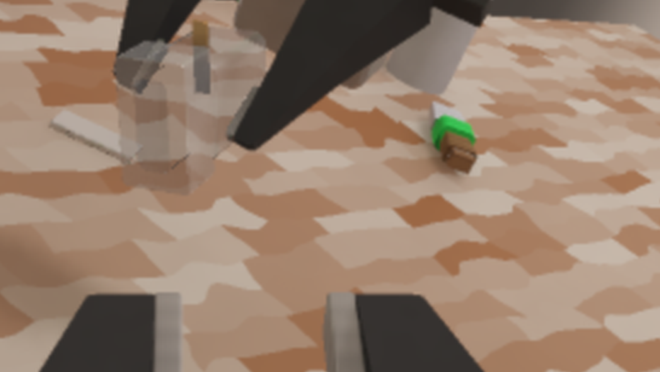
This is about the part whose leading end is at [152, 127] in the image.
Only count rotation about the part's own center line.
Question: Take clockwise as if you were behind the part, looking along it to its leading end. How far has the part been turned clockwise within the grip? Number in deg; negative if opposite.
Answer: +20.2
